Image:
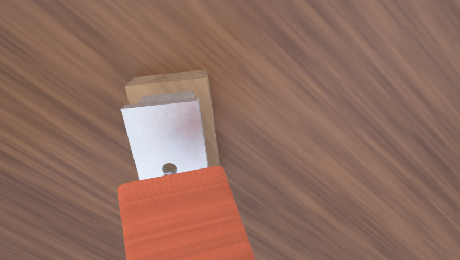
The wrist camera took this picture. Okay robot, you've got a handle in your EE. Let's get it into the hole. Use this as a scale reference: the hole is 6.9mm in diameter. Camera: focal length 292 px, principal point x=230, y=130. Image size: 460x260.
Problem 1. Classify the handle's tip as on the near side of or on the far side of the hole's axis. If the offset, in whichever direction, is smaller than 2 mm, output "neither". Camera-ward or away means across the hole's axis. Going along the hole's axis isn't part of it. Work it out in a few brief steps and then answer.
Tip at x=168, y=178, hole at x=169, y=169
Gap along the axis ≈ 14.8 mm
Pushed straight in, it lands at x=173, y=159
Its miss has a component of 10.1 px to the near side
Scale that way ≈ 1.89 px/mm
Offset = 10.1 / 1.89 = 5.3 mm
=> near side

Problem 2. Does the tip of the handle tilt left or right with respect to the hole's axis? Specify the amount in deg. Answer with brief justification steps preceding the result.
Tip at x=168, y=178
30 mm back along its center line: x=181, y=230
If it were straight, that would be at x=155, y=232
The difference has a component of 24.9 px right
At about 3.22 px/mm, that's 24.9 / 3.22 = 7.7 mm
Its rear end leans asin(7.7 / 30) = 15° that way, so its tip points left
=> left, 15°
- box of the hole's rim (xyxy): [162, 162, 177, 175]
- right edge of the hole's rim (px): x=177, y=171
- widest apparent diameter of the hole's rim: 15 px
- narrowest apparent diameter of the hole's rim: 13 px
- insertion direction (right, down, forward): [-0.05, -0.41, 0.91]
